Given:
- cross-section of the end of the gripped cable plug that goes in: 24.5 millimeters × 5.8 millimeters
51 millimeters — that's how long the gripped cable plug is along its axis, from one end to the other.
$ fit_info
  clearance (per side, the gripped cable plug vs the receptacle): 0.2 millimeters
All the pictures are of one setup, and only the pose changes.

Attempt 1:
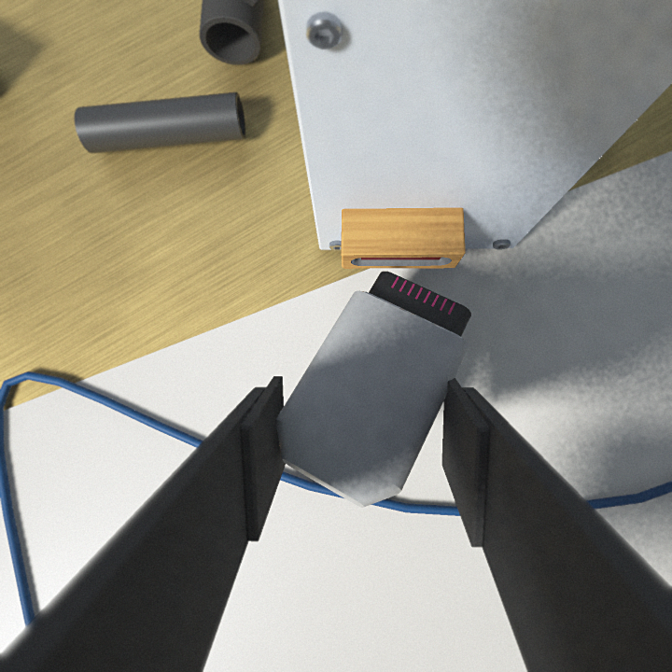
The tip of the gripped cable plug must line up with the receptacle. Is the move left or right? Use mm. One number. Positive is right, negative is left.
-5.6
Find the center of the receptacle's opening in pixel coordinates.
(400, 261)

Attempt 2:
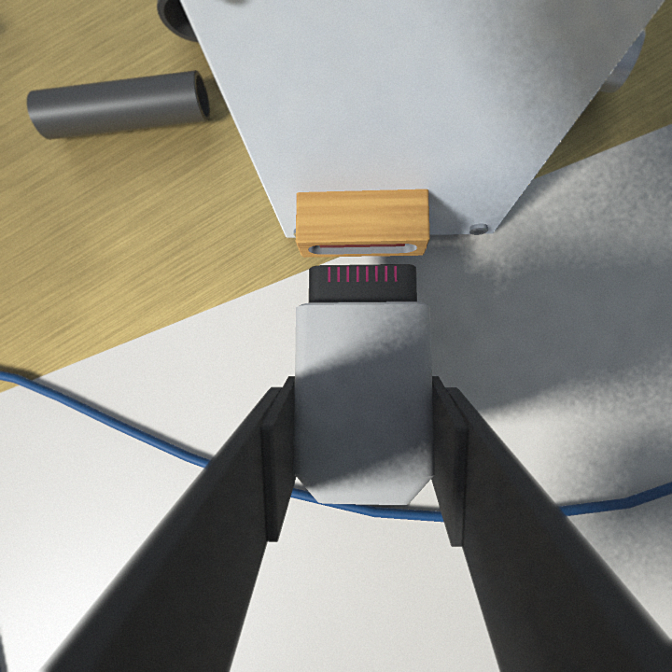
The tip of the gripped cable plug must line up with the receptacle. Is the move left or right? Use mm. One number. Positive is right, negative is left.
0.0
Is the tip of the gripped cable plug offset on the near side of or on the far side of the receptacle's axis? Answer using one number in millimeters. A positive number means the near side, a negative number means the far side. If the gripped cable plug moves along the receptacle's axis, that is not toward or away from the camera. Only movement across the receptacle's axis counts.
0.0
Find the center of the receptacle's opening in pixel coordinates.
(362, 249)

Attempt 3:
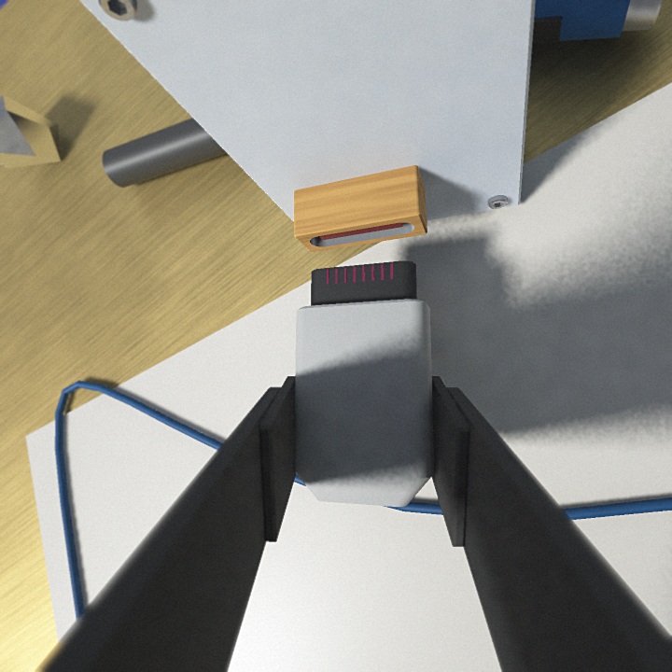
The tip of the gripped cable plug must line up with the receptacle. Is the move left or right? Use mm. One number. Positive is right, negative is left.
-0.2
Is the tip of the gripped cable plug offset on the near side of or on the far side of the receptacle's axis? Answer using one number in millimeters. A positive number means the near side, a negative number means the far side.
0.0
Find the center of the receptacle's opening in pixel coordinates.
(360, 235)

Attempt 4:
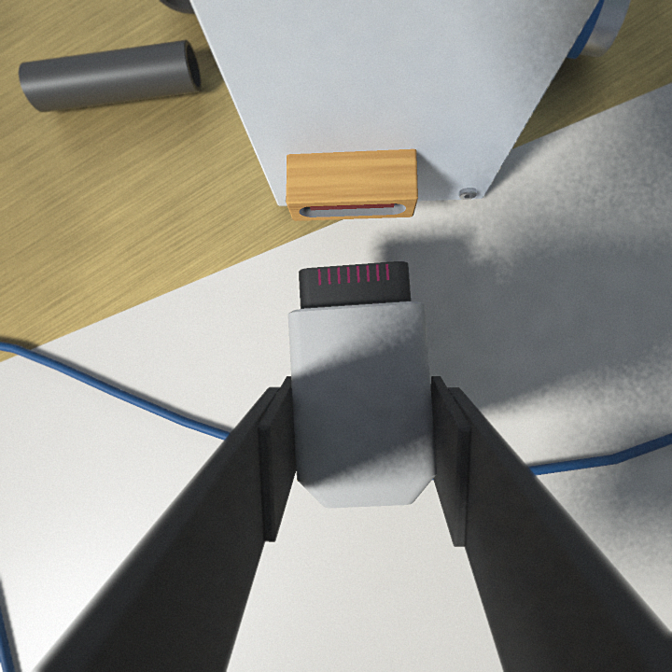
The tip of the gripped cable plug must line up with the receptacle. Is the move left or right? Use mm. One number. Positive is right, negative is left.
0.0
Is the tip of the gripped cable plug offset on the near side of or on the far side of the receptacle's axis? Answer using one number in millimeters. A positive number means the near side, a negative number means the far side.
3.3
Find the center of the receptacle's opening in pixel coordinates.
(352, 210)

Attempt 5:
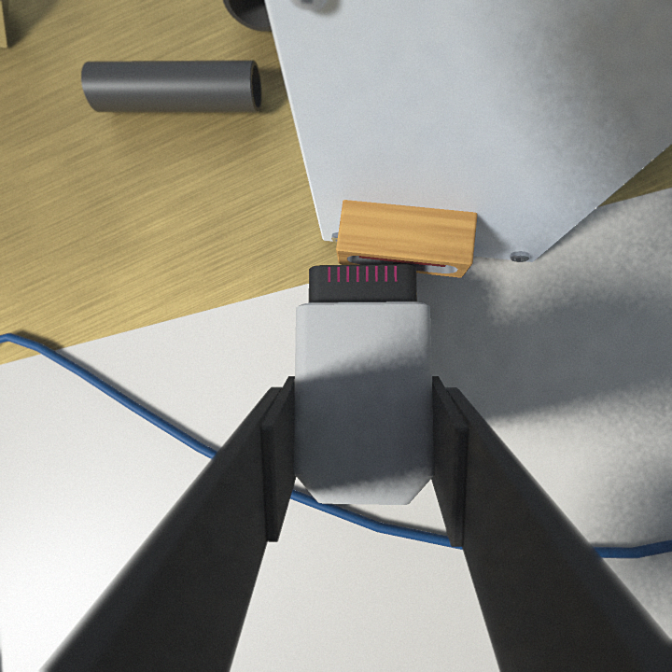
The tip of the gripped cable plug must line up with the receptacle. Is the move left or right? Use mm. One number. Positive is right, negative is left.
8.8
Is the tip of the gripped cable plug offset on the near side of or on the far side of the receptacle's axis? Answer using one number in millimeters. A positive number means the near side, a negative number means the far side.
-0.4
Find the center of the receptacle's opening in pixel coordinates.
(401, 264)

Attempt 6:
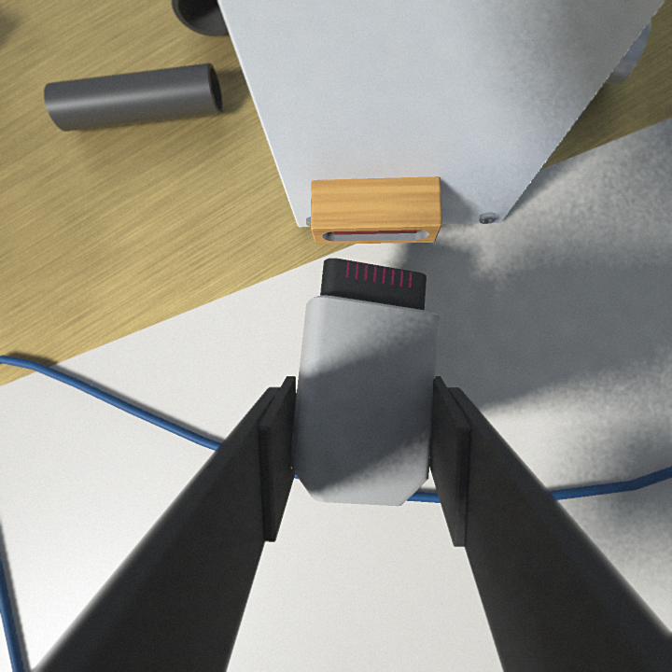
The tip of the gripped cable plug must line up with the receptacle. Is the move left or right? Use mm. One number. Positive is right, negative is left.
-0.1
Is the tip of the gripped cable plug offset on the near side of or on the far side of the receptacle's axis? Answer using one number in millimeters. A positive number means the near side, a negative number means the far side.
2.2
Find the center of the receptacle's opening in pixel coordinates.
(375, 235)

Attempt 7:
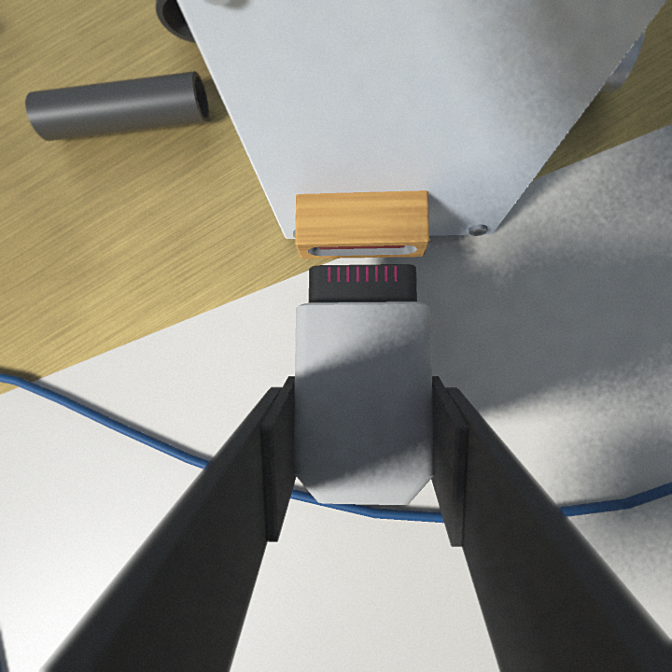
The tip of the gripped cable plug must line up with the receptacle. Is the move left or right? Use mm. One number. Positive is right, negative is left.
-0.1
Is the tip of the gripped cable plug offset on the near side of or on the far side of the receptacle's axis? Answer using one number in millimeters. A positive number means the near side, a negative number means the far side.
0.0
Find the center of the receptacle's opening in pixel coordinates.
(361, 250)
